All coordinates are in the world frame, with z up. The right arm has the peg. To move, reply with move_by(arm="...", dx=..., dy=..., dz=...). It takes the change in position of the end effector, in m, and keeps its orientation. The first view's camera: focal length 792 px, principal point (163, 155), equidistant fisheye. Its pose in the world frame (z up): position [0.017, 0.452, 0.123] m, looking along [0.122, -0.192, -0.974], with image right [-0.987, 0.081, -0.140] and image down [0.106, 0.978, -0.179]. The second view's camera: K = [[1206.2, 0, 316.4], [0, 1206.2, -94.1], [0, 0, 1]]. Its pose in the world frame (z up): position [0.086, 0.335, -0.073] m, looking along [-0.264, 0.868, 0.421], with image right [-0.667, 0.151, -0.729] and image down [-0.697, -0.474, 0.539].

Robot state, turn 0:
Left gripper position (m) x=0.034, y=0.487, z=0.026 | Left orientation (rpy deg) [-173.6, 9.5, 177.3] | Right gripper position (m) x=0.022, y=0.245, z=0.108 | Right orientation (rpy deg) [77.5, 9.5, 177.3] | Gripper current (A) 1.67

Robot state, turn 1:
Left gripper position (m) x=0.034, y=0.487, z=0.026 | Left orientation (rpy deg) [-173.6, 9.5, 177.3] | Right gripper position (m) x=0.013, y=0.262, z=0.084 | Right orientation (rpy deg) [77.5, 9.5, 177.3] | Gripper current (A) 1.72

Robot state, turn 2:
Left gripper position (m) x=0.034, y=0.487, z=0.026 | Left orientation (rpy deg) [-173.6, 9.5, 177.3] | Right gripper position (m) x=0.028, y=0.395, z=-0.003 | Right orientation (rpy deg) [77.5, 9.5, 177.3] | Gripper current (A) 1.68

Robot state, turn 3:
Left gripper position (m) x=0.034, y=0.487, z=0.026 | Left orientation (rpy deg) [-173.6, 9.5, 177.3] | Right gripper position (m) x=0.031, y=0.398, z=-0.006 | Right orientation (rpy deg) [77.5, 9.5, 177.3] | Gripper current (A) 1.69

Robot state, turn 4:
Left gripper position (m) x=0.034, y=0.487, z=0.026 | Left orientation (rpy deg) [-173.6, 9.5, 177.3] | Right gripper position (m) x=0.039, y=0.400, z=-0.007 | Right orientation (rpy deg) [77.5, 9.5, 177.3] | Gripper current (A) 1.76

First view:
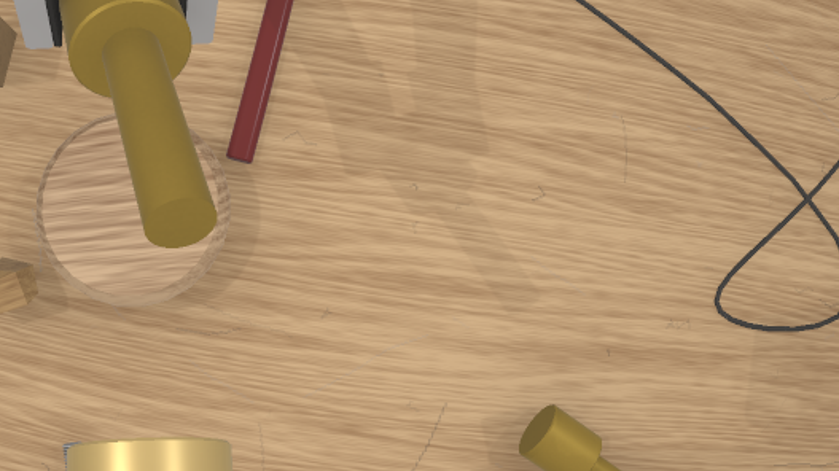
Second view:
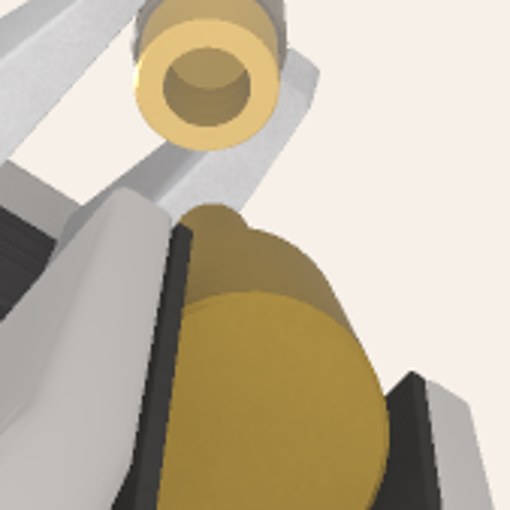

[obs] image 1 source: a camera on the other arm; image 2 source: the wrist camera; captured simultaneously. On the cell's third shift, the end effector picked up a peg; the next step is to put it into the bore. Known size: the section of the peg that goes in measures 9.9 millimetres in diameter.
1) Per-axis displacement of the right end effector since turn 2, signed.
x=0.011, y=0.005, z=-0.004

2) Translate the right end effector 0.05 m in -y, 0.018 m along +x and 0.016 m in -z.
move_by(arm="right", dx=0.018, dy=-0.050, dz=-0.016)

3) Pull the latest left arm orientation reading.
[-173.6, 9.5, 177.3]
